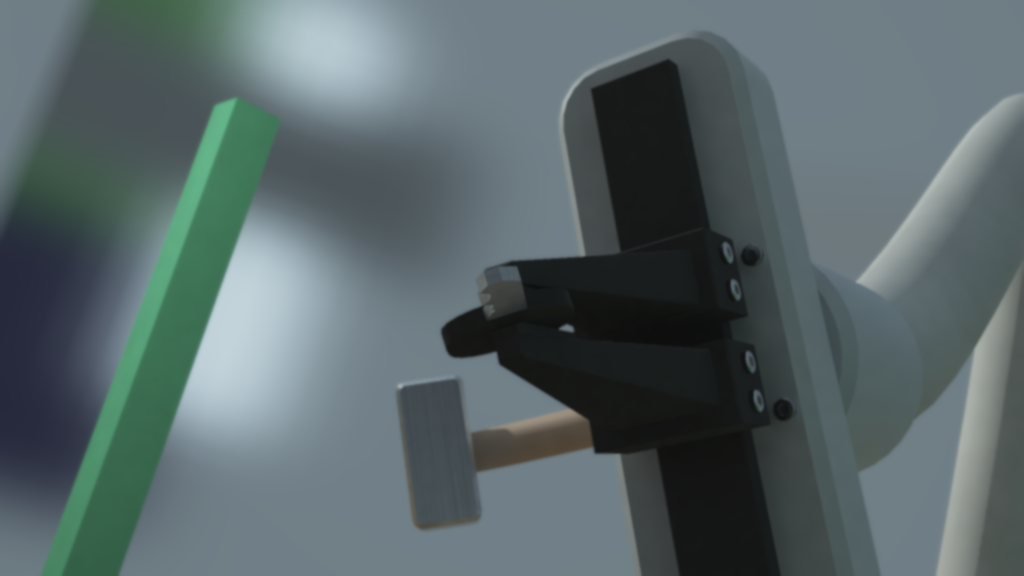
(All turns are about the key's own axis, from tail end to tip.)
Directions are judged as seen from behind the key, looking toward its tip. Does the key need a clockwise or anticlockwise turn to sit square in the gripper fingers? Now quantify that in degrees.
anticlockwise, 9°
